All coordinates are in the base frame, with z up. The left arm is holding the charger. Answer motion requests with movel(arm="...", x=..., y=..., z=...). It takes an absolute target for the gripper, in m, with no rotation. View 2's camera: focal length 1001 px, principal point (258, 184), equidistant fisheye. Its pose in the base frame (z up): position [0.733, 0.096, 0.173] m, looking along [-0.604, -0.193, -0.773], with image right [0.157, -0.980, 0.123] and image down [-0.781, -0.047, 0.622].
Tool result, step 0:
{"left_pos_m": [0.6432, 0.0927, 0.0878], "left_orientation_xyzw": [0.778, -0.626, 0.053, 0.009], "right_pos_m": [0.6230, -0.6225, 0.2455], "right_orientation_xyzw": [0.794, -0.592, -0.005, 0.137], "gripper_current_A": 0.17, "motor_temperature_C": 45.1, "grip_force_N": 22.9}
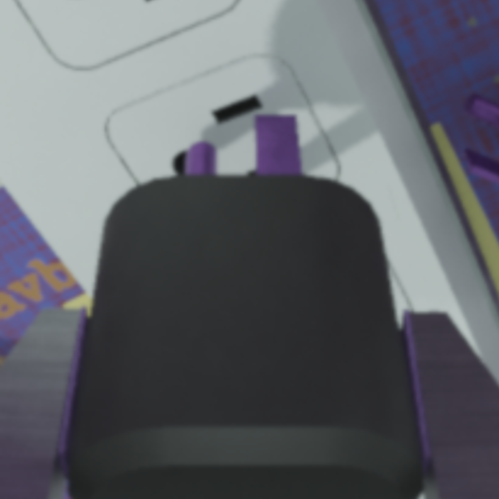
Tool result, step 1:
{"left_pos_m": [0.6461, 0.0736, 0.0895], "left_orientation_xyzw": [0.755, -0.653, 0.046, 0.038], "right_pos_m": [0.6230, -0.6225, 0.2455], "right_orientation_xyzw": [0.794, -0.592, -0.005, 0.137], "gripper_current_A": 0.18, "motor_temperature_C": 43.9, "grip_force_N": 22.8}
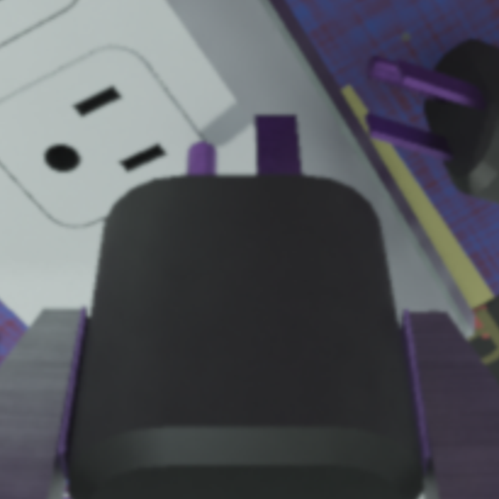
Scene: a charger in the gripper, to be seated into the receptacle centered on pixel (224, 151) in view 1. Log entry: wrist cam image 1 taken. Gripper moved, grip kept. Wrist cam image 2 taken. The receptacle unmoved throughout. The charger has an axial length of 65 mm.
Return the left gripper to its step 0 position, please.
movel(arm="left", x=0.6432, y=0.0927, z=0.0878)
